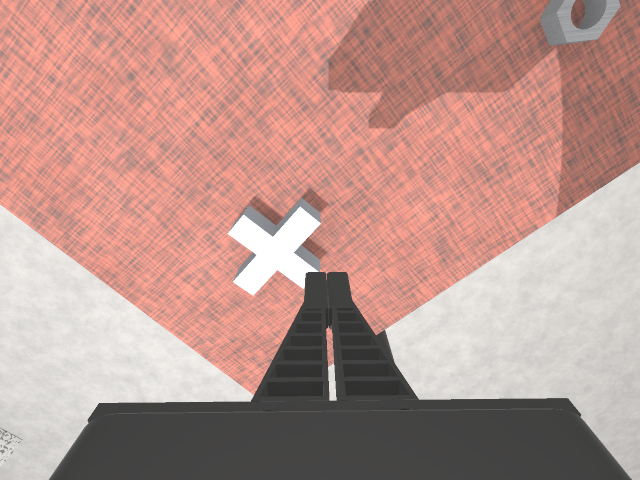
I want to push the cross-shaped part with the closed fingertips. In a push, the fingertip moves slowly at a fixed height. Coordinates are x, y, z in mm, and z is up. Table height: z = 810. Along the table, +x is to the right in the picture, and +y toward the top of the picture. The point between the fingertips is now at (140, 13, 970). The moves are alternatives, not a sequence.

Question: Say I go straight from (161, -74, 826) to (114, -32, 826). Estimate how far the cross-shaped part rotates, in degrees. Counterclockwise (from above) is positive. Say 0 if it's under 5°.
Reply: 19

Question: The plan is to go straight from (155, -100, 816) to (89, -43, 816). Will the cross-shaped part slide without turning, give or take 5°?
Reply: No.

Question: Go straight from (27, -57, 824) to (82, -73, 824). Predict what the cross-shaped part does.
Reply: It slides, and turns counterclockwise by about 30° (seen from above).
